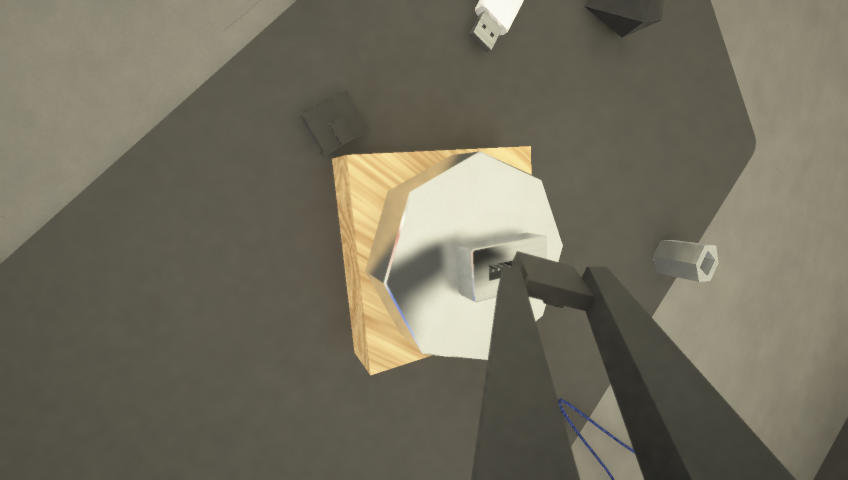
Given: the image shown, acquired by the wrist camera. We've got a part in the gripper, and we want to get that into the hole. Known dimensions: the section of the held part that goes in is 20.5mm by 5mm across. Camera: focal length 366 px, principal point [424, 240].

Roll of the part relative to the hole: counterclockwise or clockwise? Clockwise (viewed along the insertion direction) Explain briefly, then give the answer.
Across its leading end, its midline runs from [539, 270] to [545, 258]
Matched to the hole, that would run from [541, 270] to [543, 257]
So it's rolled about 17° clockwise
Answer: clockwise
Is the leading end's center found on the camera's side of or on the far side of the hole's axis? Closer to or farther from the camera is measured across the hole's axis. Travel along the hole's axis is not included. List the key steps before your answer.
Leading end at [542, 264], hole at [512, 267]
Gap along the axis ≈ 12.1 mm
Pushed straight in, it lands at [517, 257]
Its miss has a component of 2.1 px away from the camera
Scale that way ≈ 2.09 px/mm
Offset = 2.1 / 2.09 = 1.0 mm
Answer: far side
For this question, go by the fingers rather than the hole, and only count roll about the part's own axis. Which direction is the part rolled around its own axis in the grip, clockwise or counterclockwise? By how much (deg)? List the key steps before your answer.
Across its leading end, its midline runs from [539, 270] to [545, 258]
Square in the fingers, that would run from [541, 270] to [543, 257]
So it's rolled about 17° clockwise
Answer: clockwise, 17 degrees
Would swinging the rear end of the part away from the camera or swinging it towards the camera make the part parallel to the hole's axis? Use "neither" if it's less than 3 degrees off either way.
away
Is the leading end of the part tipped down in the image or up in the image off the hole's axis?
up
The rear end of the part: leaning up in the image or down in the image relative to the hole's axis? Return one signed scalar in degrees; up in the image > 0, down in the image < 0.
-26
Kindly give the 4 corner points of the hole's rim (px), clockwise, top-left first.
[488, 265], [534, 255], [534, 269], [489, 280]
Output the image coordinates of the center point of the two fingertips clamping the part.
[549, 276]
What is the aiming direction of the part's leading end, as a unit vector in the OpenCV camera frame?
[0.00, -0.46, 0.89]
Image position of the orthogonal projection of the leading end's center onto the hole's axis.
[536, 275]
